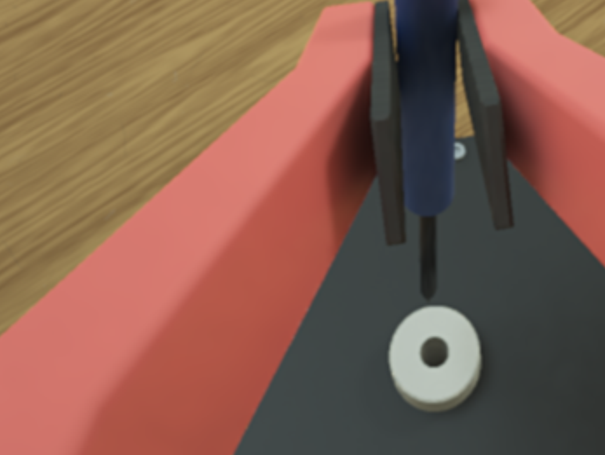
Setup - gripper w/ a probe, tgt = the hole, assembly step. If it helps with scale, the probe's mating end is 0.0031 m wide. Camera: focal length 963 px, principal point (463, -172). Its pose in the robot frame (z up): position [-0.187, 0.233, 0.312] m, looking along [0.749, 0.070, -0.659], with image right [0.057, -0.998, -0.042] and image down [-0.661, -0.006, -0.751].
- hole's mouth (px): (434, 352)
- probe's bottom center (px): (428, 302)
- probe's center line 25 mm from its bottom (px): (427, 230)
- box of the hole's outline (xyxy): [419, 336, 449, 368]
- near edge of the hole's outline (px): (436, 367)
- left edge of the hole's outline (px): (419, 355)
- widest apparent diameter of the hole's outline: 32 px
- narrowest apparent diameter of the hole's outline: 29 px
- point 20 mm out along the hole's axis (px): (427, 310)
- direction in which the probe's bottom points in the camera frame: [-0.02, 0.80, 0.60]
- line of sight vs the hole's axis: 21°
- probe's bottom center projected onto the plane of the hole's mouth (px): (433, 337)
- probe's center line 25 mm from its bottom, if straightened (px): (419, 241)

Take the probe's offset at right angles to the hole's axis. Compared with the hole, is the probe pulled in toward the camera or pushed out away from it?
Pushed out

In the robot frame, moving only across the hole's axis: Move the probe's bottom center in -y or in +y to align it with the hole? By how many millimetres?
-y, 0.4 mm

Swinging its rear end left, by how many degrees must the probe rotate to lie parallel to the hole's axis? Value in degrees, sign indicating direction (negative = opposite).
4

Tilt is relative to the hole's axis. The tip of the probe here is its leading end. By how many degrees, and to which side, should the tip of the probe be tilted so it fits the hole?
4° to the right

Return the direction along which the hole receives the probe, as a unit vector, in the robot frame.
[0.00, 0.00, -1.00]

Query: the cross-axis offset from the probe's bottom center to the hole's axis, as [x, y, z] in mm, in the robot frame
[-2.8, -0.4, 0.0]

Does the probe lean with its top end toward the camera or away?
away

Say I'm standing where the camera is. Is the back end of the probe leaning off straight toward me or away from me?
Away

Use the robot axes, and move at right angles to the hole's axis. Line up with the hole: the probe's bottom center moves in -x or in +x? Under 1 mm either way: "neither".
-x
